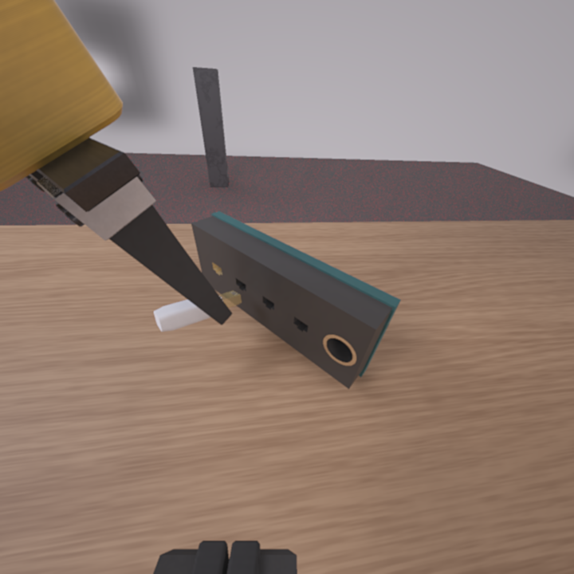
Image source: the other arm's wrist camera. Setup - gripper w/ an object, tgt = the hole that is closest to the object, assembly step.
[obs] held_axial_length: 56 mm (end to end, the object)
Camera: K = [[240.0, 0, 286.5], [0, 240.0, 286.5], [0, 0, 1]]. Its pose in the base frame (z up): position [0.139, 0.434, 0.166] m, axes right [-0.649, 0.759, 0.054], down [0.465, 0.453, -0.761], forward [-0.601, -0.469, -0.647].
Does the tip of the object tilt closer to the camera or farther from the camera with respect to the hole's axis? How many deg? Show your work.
If it were straight, the object would be seen about 64° from end-on
It's seen about 66° from end-on
Its rear end leans 66 - 64 = 2° farther from the camera, so its tip points closer to the camera
Answer: 2° closer
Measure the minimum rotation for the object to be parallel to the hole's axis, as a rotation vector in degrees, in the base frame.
[0, 8, 12]
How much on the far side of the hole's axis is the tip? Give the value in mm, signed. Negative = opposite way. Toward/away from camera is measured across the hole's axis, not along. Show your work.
Tip at (237, 296), hole at (240, 284)
Gap along the axis ≈ 10.4 mm
Pushed straight in, it lands at (247, 290)
Its miss has a component of 2.9 px closer to the camera
Scale that way ≈ 0.61 px/mm
Offset = 2.9 / 0.61 = 4.8 mm
Answer: -4.8
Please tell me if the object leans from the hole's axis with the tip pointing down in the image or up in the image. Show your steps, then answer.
Tip at (237, 296)
50 mm back along its center line: (167, 318)
If it were straight, that would be at (176, 335)
The difference has a component of 19.1 px up in the image
At about 1.59 px/mm, that's 19.1 / 1.59 = 12.0 mm
Its rear end leans asin(12.0 / 50) = 14° that way, so its tip points down in the image
Answer: Down
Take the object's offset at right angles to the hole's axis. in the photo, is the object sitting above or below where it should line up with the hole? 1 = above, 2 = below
2
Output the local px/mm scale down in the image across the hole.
1.3
